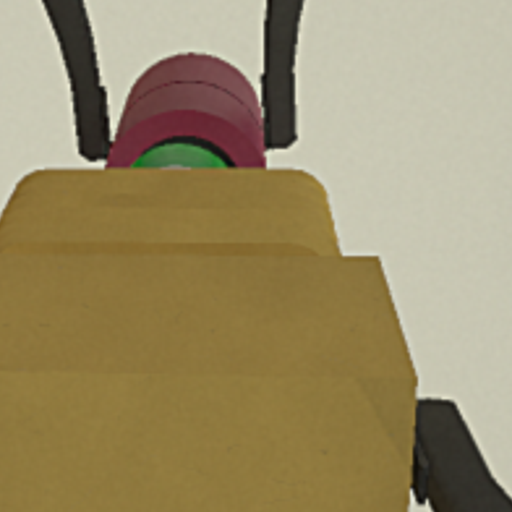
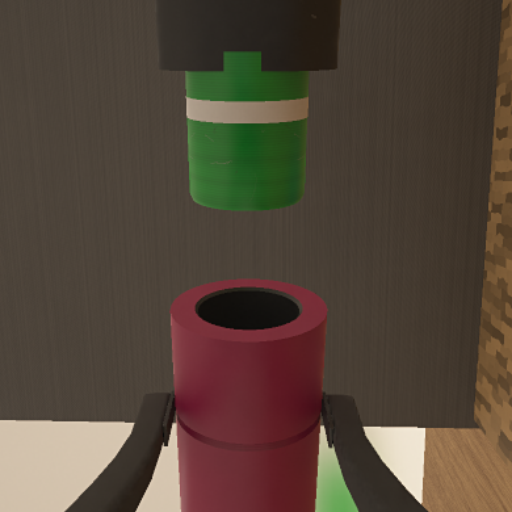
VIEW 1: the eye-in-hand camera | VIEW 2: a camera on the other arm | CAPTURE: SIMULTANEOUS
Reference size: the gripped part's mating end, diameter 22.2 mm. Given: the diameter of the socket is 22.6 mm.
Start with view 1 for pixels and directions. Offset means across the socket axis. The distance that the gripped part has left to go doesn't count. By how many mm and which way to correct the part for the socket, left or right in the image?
0.9 mm right
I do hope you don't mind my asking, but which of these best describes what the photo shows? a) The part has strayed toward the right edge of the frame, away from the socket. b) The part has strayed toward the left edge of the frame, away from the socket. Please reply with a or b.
b
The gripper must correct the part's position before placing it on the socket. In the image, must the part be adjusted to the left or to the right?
To the right
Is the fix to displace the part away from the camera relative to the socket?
Yes
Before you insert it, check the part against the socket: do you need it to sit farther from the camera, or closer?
Farther
